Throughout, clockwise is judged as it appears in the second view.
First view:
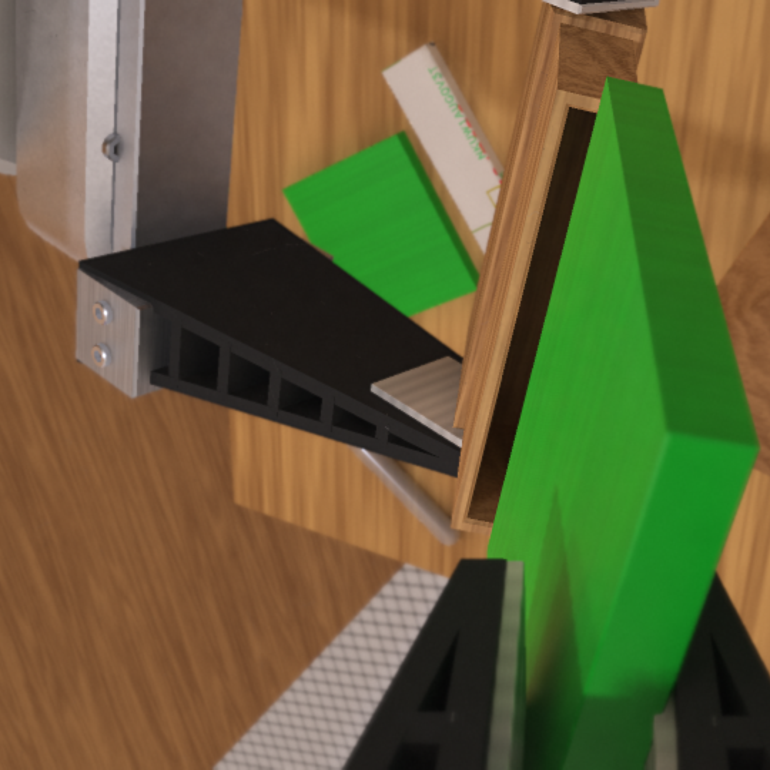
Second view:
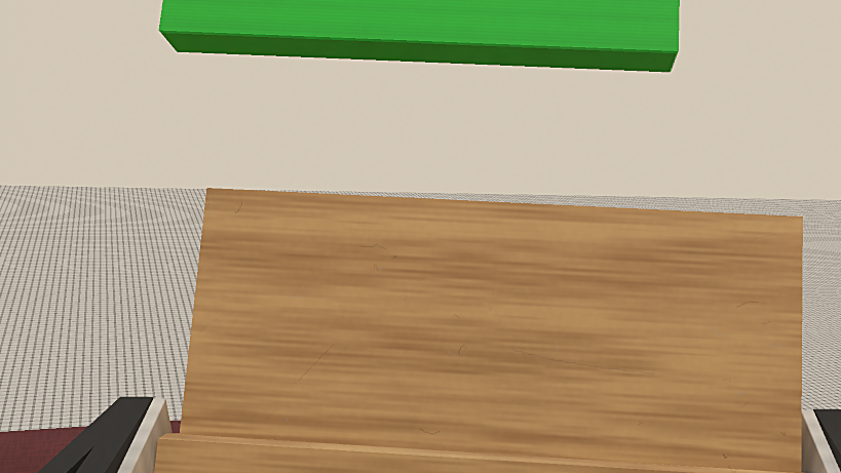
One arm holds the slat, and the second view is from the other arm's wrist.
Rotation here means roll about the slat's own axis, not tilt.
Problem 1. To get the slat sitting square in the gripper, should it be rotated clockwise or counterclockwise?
Clockwise
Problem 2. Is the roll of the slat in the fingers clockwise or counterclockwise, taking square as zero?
Counterclockwise
